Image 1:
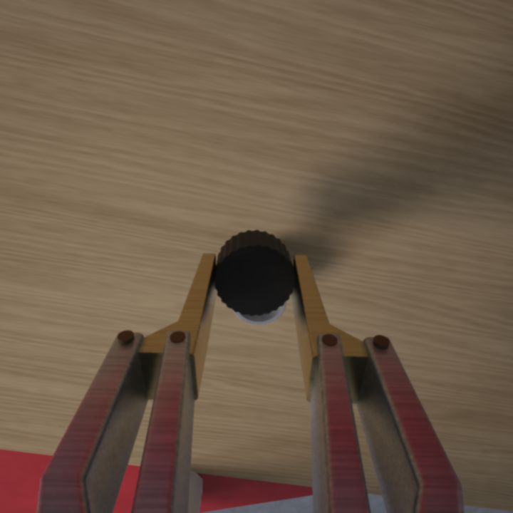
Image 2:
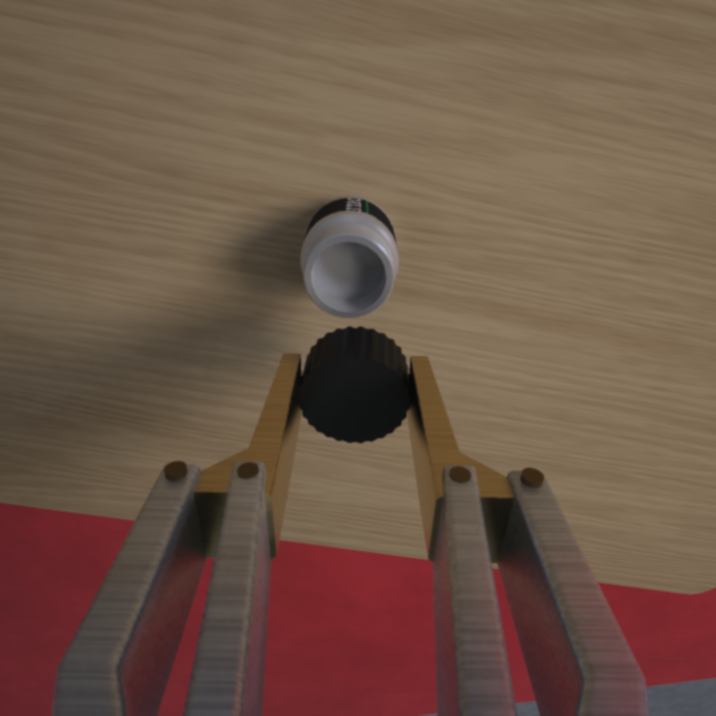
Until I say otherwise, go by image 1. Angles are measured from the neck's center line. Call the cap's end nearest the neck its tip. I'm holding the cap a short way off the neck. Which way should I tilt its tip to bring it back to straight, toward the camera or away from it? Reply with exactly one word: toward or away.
toward
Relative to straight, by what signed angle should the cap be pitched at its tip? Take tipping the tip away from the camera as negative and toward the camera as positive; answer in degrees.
+3°
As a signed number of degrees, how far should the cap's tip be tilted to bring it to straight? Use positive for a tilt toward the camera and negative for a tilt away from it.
+3°
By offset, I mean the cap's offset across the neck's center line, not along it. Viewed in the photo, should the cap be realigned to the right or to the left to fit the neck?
Right
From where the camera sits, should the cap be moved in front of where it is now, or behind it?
behind
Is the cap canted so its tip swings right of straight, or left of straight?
Left
